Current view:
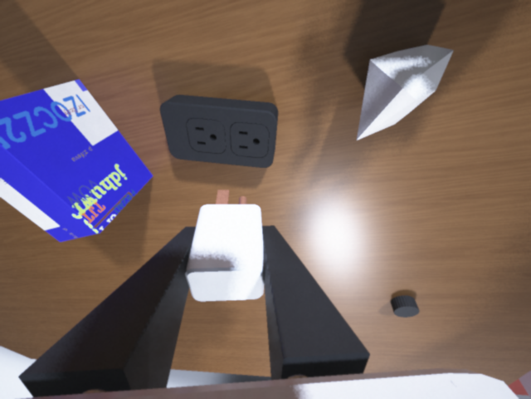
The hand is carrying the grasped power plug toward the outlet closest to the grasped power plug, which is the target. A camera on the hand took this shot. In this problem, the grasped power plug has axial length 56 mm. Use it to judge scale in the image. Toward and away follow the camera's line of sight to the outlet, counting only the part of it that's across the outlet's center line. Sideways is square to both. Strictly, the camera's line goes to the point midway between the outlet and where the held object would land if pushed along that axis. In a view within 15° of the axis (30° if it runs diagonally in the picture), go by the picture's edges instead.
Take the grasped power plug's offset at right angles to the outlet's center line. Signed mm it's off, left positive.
-3.7 mm
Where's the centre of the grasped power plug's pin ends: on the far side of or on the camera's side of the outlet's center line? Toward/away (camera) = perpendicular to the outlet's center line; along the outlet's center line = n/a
far side
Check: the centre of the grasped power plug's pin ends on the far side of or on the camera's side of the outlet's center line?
far side
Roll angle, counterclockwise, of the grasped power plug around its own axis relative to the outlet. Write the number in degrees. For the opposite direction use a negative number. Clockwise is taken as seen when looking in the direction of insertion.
0
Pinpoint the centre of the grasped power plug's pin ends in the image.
(233, 198)
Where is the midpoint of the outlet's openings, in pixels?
(249, 140)
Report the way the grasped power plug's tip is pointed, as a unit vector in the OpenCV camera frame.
[-0.07, -0.64, 0.76]
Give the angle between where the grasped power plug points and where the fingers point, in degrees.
15°
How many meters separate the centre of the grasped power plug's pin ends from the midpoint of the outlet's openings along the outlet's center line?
0.0731 m
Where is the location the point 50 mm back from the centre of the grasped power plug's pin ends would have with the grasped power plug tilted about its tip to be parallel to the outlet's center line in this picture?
(206, 271)
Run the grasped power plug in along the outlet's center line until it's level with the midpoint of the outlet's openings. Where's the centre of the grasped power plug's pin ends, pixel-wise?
(252, 145)
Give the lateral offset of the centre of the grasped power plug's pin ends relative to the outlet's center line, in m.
0.0047 m
